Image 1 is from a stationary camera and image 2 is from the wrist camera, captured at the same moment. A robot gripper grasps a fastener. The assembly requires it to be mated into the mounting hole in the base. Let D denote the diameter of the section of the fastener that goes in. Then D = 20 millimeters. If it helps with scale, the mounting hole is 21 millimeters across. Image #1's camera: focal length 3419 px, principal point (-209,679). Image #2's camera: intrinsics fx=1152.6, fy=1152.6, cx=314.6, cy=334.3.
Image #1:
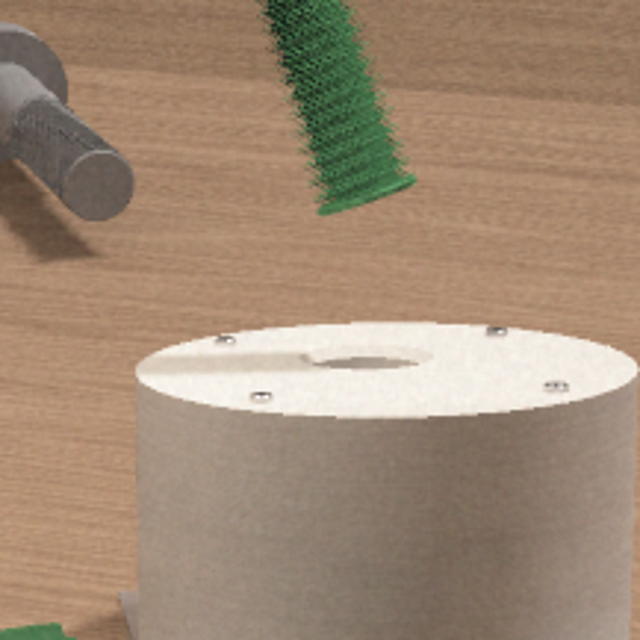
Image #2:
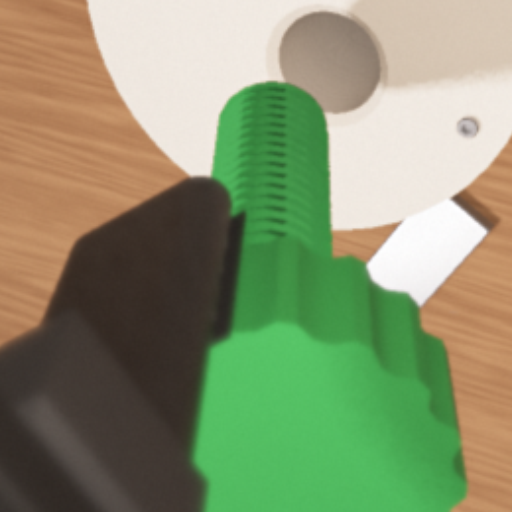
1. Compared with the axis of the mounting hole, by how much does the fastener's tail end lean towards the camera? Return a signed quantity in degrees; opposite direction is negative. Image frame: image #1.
-5
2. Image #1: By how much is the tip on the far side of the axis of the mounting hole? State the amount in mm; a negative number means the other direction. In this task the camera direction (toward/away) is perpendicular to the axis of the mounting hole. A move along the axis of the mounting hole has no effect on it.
0.0
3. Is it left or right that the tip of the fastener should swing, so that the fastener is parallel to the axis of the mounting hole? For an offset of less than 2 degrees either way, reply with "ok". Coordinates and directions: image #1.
Left
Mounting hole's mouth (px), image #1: (366,356)
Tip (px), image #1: (368,200)
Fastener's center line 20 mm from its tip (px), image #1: (334,96)
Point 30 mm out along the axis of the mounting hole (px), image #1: (368,196)
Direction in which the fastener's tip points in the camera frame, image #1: [0.33, 0.93, 0.13]
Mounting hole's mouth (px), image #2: (325,67)
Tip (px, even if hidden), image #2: (273,130)
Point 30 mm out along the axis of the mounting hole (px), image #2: (271,132)
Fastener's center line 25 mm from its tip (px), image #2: (269,204)
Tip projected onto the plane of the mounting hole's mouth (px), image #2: (325,67)
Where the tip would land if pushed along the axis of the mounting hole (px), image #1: (366,356)
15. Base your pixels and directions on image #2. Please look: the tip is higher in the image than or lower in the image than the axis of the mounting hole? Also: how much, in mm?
0.0 mm
